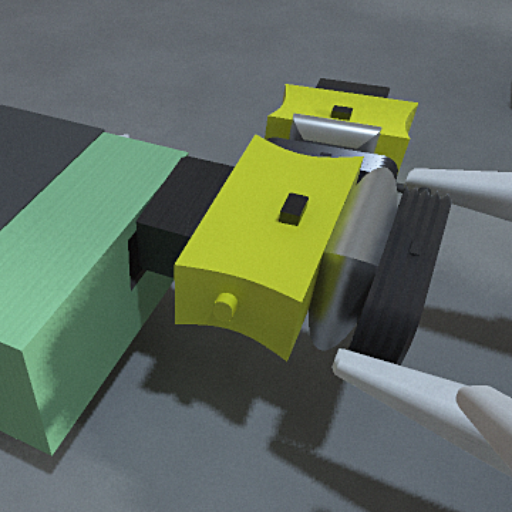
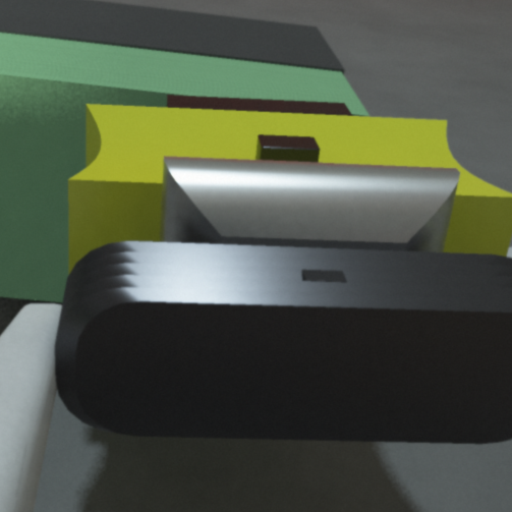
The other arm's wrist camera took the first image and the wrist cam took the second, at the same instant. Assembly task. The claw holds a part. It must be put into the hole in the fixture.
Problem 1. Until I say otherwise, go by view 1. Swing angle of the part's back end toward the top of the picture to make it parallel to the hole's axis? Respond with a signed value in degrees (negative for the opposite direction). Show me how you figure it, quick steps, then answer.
Tip at (160, 210)
50 mm back along its center line: (333, 256)
If it were straight, that would be at (332, 259)
The difference has a component of 3.6 px toward the top of the picture
At about 3.93 px/mm, that's 3.6 / 3.93 = 0.9 mm
Its back end leans asin(0.9 / 50) = 1° that way, so its tip points toward the bottom of the picture
So: -1

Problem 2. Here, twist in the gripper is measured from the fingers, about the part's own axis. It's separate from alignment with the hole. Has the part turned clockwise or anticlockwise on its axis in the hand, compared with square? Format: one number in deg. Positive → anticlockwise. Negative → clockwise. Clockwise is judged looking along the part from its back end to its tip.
-3

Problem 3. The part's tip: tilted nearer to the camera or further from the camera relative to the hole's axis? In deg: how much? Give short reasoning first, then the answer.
If it were straight, the part would be seen about 69° from end-on
It's seen about 70° from end-on
Its back end leans 70 - 69 = 1° further from the camera, so its tip points nearer to the camera
So: Nearer, 1°

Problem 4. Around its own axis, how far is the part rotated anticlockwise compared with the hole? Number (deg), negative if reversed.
3

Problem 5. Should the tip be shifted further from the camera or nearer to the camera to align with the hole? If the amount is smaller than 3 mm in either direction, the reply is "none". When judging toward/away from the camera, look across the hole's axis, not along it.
Further

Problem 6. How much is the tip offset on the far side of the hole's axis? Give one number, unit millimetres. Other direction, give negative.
-4.1

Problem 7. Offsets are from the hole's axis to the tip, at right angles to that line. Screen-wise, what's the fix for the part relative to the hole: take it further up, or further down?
Take it further down on the screen.
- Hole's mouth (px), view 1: (156, 233)
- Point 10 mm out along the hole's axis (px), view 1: (186, 242)
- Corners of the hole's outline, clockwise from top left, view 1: (179, 180), (178, 226), (132, 287), (129, 241)
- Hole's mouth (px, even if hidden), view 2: (238, 177)
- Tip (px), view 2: (251, 141)
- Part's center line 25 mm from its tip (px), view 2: (267, 196)
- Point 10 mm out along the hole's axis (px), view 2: (241, 198)
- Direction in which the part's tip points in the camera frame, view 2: [-0.04, -0.45, 0.89]
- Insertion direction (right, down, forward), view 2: [-0.01, -0.44, 0.90]
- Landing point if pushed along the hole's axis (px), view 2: (250, 140)
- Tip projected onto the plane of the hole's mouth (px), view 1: (157, 209)
